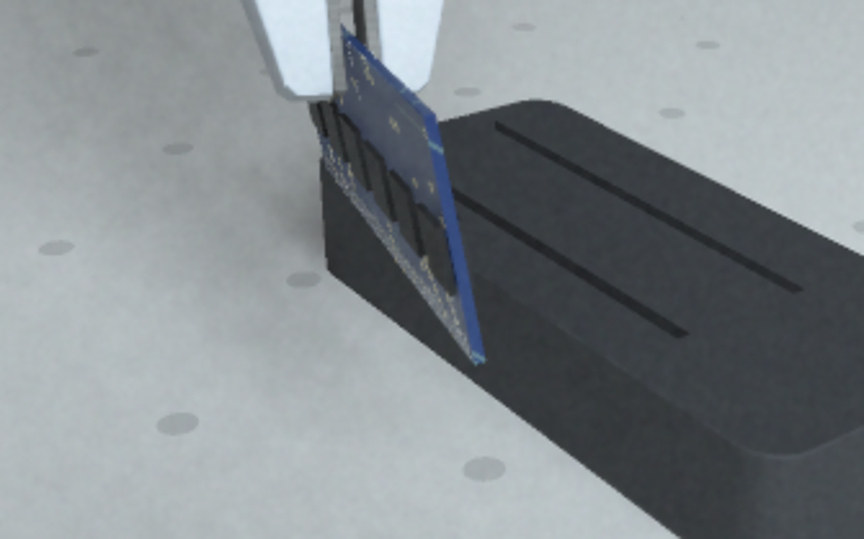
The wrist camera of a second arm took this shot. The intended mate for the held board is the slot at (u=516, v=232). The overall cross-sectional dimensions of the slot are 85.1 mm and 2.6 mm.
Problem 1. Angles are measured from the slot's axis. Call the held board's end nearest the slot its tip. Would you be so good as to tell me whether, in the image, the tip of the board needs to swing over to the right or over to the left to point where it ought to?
It needs to swing 9° over to the left.

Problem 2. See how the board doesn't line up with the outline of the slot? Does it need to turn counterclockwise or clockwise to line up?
counterclockwise

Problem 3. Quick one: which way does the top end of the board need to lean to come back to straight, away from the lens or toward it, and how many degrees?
Toward the lens, 2°

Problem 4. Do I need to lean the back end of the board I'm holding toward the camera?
Yes.

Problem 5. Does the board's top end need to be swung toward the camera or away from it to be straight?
The top end needs to be swung toward the camera.

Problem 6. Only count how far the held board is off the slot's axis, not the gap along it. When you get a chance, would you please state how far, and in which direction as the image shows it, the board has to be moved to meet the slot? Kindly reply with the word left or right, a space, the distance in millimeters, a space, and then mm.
right 19 mm

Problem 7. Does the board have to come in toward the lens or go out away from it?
out
